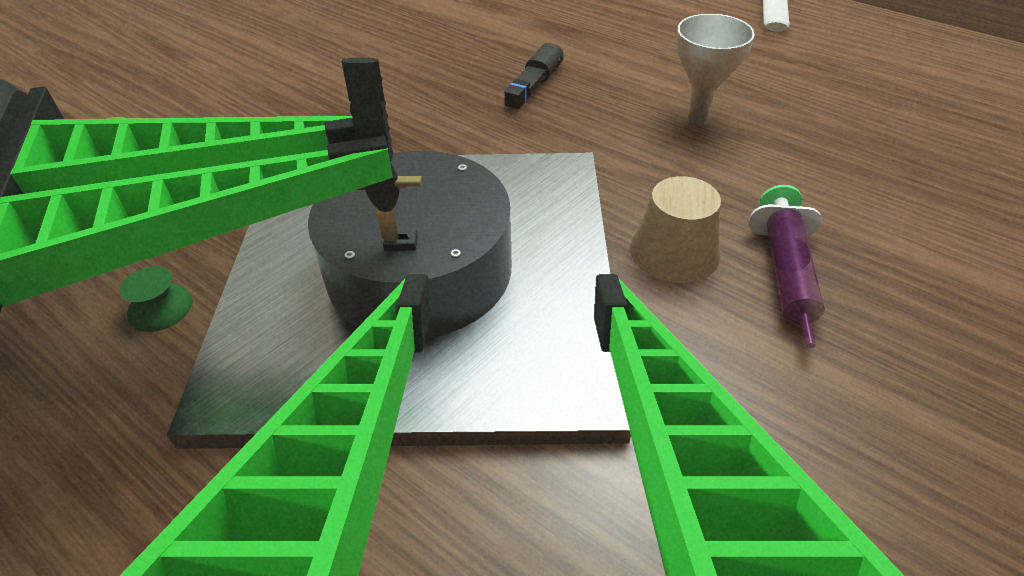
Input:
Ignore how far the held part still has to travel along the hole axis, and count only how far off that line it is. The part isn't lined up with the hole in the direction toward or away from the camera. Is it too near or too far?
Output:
Too near
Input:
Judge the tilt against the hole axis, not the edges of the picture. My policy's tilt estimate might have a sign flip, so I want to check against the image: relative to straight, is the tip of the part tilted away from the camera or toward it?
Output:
The tip is tilted toward the camera.
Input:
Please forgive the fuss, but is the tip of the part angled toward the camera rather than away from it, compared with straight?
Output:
Yes
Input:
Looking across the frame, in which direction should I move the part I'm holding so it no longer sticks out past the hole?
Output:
To the right.
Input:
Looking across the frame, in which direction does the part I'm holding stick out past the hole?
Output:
To the left.
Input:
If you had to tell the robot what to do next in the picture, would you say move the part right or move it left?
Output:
I'd say move it right.
